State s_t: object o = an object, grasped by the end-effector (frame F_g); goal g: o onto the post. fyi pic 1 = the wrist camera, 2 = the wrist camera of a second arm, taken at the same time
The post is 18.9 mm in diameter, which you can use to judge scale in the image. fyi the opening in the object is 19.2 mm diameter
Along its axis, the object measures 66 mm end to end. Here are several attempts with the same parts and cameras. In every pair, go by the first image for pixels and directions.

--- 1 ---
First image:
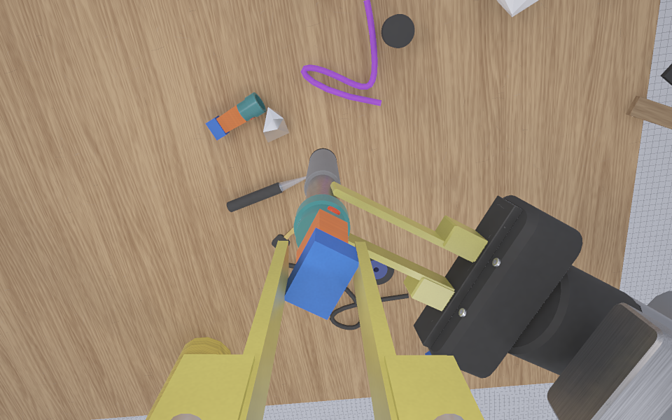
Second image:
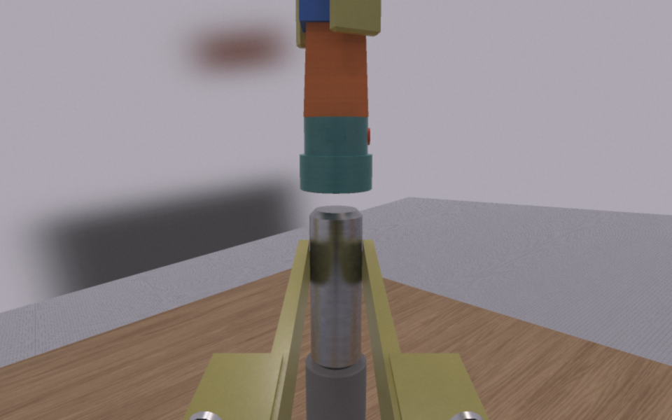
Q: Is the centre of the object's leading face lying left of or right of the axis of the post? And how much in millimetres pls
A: 0 mm
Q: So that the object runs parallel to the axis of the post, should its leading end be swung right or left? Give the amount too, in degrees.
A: 0 degrees
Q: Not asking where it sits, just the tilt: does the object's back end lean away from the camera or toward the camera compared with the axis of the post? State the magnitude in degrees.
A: 0 degrees

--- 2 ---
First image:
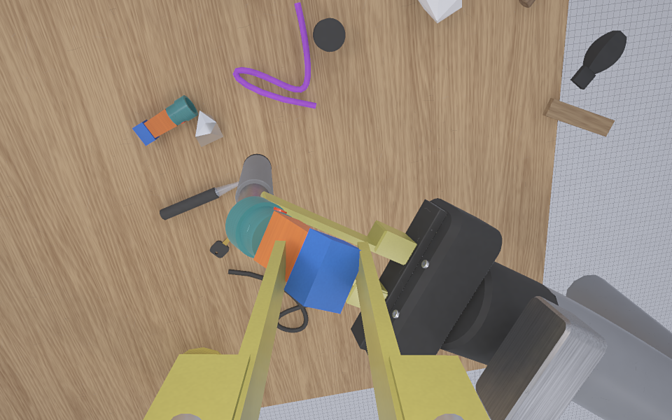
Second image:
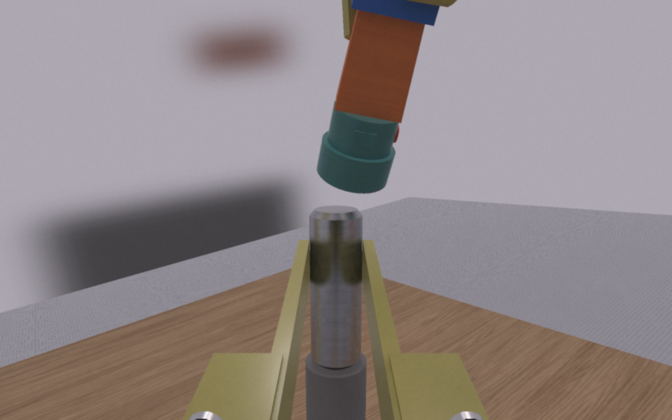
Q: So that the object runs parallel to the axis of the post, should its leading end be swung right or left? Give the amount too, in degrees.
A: 25 degrees right

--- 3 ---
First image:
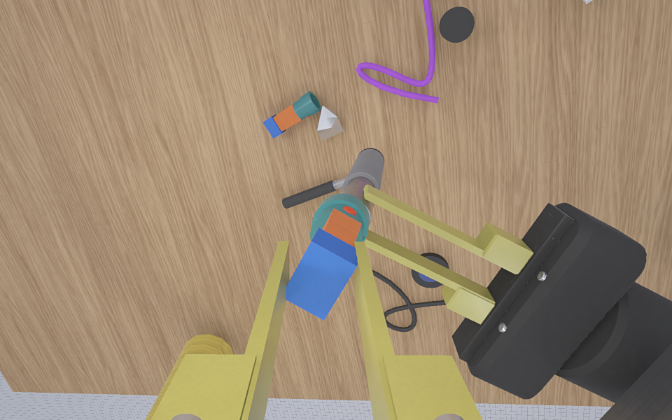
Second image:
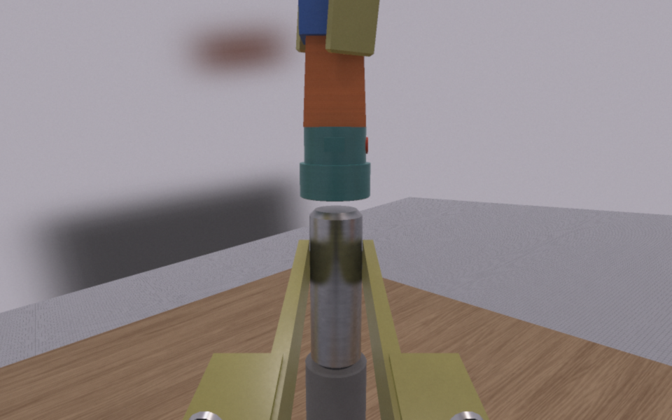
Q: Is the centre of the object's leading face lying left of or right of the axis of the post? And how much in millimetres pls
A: 4 mm left
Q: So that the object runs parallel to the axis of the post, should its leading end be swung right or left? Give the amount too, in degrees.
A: 0 degrees
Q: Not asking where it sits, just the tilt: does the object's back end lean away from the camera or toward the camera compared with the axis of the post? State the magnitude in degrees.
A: 0 degrees

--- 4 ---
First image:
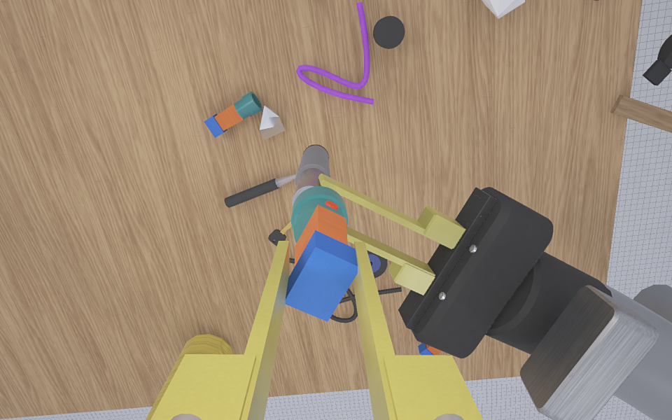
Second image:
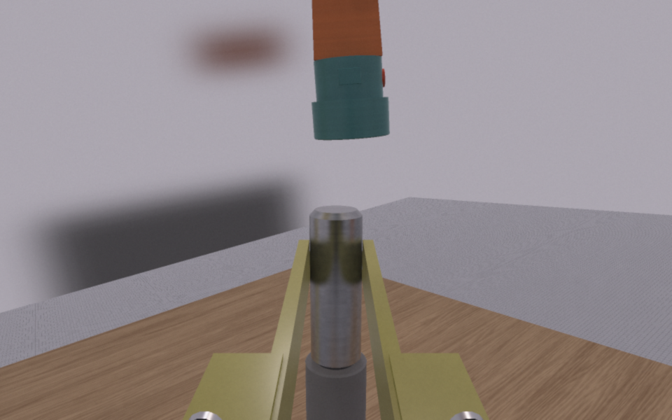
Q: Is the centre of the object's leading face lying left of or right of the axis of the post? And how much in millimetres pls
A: 5 mm right
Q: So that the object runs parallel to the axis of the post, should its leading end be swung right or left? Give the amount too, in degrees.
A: 1 degree right
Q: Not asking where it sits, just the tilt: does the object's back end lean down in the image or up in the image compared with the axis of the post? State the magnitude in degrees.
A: 5 degrees down

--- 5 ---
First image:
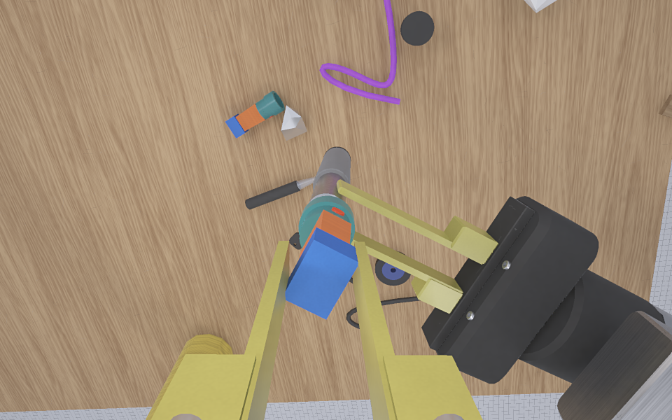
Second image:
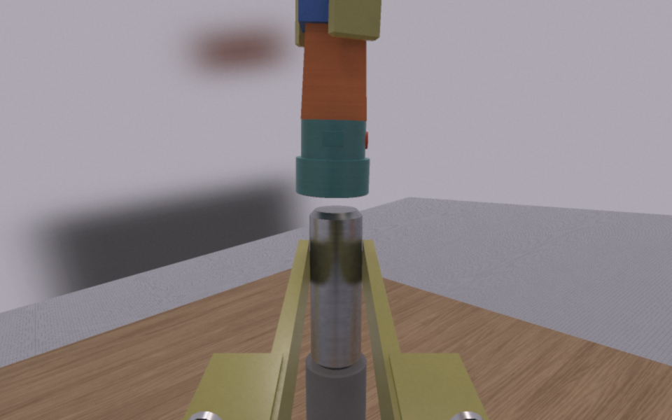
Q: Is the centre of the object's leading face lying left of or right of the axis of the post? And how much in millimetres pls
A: 2 mm right
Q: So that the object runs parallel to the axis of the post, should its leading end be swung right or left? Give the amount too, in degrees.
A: 1 degree right
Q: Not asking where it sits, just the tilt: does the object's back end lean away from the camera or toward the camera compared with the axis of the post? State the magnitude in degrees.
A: 1 degree toward
